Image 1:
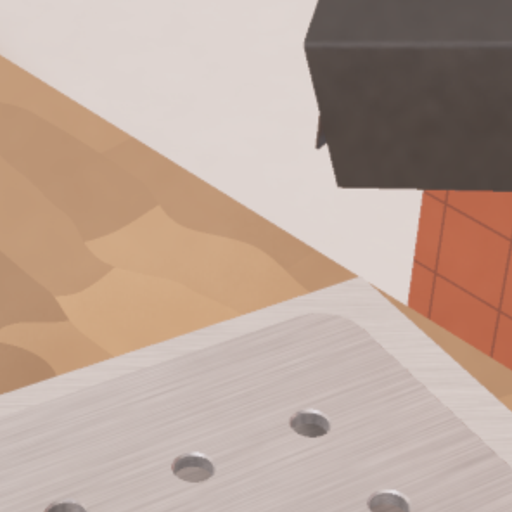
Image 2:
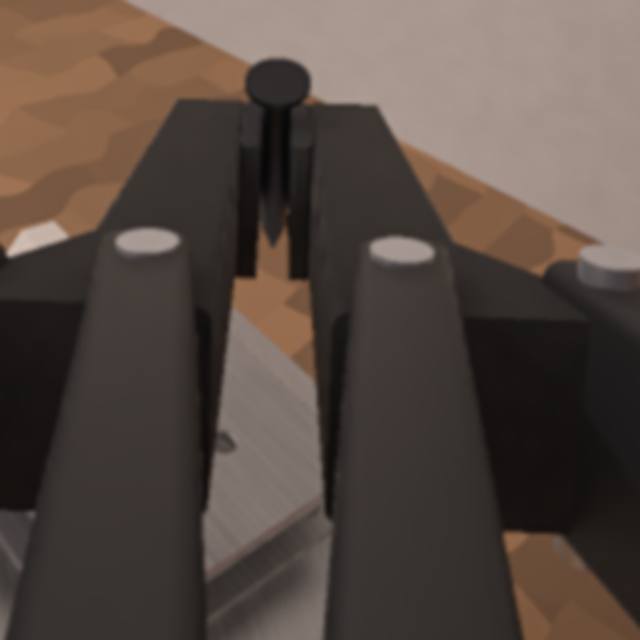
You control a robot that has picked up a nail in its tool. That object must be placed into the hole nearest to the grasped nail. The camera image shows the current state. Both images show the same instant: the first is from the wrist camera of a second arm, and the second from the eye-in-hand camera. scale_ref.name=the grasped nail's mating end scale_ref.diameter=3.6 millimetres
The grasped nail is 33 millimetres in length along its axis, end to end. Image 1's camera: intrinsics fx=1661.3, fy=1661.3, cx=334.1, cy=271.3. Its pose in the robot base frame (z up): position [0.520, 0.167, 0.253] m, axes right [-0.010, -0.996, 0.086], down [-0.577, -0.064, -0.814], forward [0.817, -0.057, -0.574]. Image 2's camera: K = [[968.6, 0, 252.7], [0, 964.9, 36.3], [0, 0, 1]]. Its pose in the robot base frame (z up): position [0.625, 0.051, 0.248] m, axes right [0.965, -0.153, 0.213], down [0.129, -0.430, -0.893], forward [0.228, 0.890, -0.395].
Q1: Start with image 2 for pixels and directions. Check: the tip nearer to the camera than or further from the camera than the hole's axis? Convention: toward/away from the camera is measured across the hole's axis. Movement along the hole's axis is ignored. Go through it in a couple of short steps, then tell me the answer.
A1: Image 2: tip at [272, 247], hole at [222, 441]
Image 1: tip at [317, 147], hole at [310, 423]
Let g be the gap along the axis, d the offset away from image 2's camera, and s the offset to the right in image 2
s ≈ -0.5 mm
In image 2 it looks 26.4 mm out along the axis: 0.7 g + 0.72 d = 26.4
In image 1 it looks -2.1 mm across the axis (right is positive): -0.96 d + 0.27 s = -2.1
Solving: g = 35.6 mm, d = 2.0 mm
Answer: further
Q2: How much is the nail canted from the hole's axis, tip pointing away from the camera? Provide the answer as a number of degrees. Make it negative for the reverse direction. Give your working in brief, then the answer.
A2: If it were straight, the nail would be seen about 55° from end-on
It's seen about 36° from end-on
Its tail end leans 55 - 36 = 19° nearer to the camera, so its tip points further from the camera
Answer: +19
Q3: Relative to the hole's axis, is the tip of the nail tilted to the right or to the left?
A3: right
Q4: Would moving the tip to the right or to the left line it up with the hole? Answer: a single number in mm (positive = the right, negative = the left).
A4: +0.5
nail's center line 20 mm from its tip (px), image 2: [275, 153]
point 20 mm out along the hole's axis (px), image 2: [249, 342]
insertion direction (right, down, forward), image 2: [-0.21, 0.89, 0.40]
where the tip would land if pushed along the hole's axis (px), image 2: [222, 431]
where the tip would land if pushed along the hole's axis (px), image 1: [292, 420]
